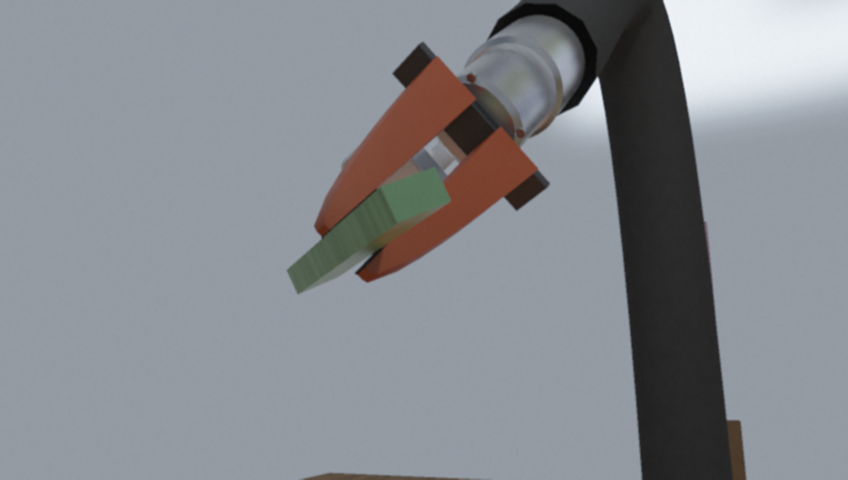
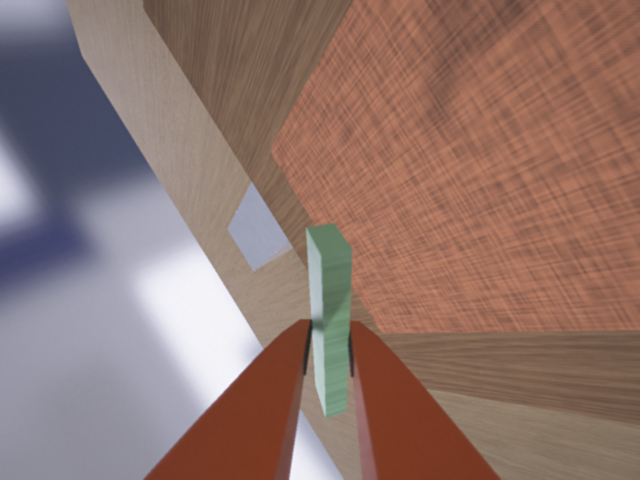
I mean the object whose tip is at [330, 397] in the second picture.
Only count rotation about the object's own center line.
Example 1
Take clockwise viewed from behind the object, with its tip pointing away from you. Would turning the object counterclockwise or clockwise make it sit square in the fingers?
clockwise

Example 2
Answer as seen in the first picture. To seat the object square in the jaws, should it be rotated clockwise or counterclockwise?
counterclockwise

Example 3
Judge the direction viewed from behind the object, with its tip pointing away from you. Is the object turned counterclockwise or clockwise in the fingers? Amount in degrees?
19° counterclockwise

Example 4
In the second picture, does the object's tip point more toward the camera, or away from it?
away
